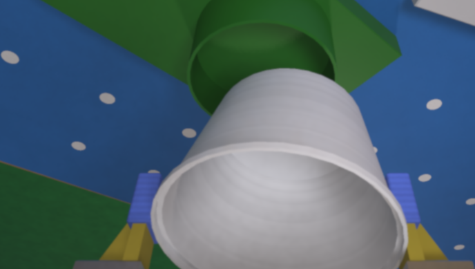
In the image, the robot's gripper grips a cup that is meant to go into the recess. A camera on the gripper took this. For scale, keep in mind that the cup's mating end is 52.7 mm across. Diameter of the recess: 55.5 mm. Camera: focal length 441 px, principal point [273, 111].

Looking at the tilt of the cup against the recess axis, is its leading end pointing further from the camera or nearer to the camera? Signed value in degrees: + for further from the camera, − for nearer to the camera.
7
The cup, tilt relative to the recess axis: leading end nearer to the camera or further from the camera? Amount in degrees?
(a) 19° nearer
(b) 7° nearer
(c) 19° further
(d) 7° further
d
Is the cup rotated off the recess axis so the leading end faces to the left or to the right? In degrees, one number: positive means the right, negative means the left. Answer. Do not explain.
6
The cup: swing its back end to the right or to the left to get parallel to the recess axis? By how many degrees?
Right, 6°
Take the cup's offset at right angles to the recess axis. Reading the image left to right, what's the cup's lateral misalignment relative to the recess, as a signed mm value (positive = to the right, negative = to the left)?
+10 mm
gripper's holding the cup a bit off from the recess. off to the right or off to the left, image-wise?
to the right
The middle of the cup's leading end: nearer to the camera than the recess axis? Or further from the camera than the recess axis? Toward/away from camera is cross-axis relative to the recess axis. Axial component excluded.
Further
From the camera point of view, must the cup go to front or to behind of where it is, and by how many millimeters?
To front, 5 mm
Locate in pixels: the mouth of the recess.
[262, 82]
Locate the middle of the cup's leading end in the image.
[289, 129]
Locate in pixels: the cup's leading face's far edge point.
[287, 179]
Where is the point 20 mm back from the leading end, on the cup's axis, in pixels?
[284, 170]
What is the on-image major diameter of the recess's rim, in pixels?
144 px
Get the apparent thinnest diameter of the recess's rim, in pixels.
107 px
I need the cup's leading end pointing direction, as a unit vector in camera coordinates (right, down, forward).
[0.10, -0.62, 0.78]
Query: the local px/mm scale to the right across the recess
2.6
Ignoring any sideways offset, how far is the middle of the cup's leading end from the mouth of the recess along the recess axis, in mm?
20 mm
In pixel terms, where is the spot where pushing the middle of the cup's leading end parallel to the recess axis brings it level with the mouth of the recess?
[288, 91]
